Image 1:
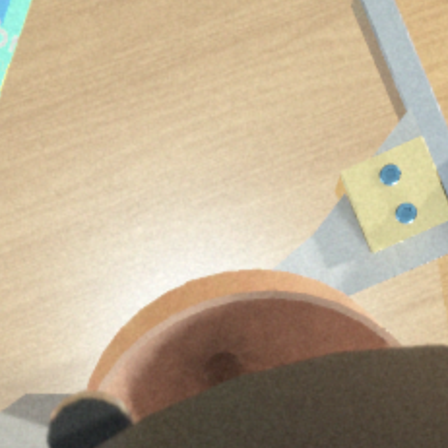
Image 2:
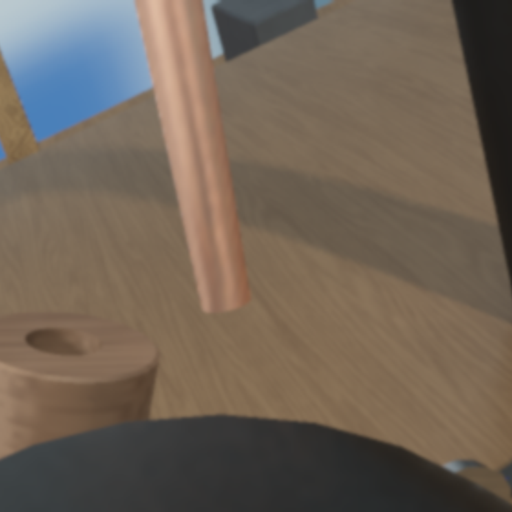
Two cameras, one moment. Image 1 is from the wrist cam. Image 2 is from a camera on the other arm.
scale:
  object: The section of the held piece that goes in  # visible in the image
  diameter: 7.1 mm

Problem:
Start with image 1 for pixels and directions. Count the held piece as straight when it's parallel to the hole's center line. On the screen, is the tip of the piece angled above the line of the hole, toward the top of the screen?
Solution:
Yes
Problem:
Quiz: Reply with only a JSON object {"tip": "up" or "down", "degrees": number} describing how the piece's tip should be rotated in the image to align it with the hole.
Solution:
{"tip": "down", "degrees": 20}
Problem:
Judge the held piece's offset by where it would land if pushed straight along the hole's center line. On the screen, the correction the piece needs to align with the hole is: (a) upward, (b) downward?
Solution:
(b) downward
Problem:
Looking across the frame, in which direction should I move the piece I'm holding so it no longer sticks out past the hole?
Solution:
To the right.
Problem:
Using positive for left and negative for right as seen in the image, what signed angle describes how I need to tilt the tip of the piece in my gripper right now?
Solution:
-3°
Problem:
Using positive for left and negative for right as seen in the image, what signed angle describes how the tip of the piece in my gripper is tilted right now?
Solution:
3°
